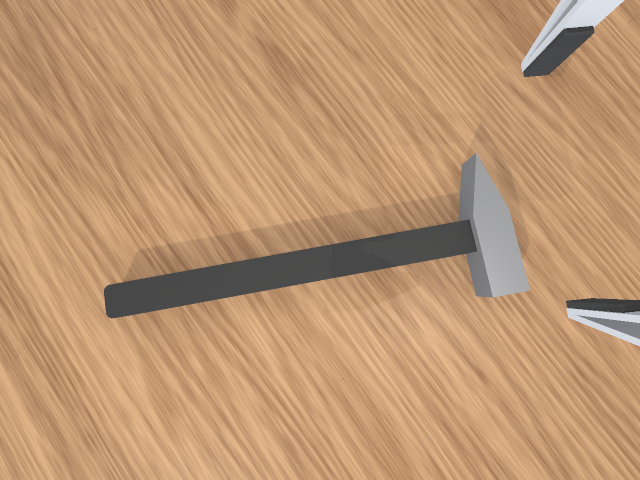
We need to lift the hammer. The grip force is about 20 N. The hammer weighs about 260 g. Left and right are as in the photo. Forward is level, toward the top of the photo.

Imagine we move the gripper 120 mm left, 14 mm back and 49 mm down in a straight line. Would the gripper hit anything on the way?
No
